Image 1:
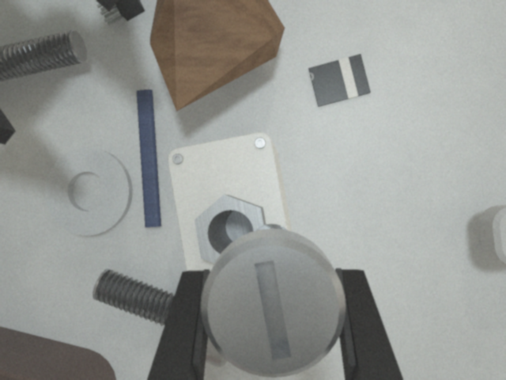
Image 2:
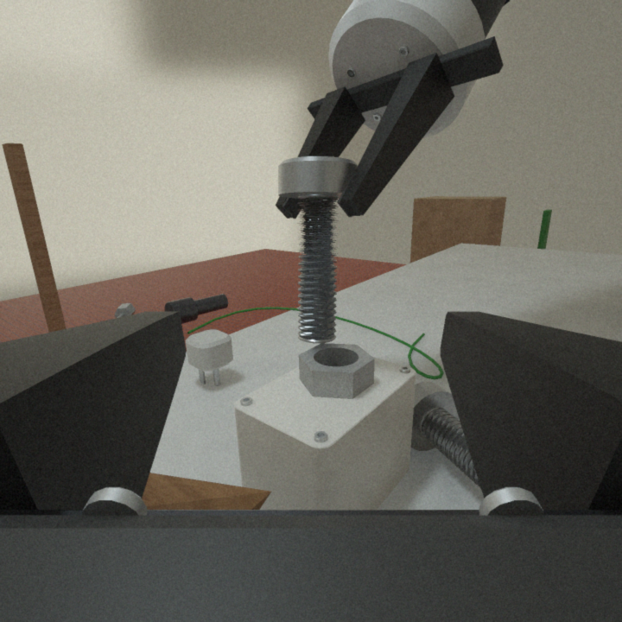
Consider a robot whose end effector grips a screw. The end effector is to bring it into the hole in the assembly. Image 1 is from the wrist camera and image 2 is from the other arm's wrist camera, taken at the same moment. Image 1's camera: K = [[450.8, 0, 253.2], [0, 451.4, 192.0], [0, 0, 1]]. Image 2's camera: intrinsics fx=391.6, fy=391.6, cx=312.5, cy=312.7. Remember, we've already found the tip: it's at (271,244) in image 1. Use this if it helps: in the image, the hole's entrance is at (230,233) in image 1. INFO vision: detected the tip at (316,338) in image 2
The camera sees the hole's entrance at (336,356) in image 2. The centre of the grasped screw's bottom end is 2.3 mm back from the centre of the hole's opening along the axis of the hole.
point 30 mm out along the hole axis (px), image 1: (218,239)
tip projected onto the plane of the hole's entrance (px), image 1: (272,244)
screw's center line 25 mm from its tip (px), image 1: (272,257)
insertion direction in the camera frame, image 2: [0.02, 0.95, 0.32]
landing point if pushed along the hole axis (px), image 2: (316,342)

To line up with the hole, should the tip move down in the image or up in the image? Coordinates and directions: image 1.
up

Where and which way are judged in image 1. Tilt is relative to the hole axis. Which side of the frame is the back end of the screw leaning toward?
Right

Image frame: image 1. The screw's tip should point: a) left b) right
b

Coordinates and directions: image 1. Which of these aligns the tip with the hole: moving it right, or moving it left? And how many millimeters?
19.0 mm left

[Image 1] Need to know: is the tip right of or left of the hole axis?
right
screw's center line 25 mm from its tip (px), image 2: (317,290)
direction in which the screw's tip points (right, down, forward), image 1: [0.04, -0.09, 1.00]

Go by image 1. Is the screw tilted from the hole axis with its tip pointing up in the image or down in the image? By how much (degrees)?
6 degrees up

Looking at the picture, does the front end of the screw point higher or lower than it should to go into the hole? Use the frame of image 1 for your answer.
higher
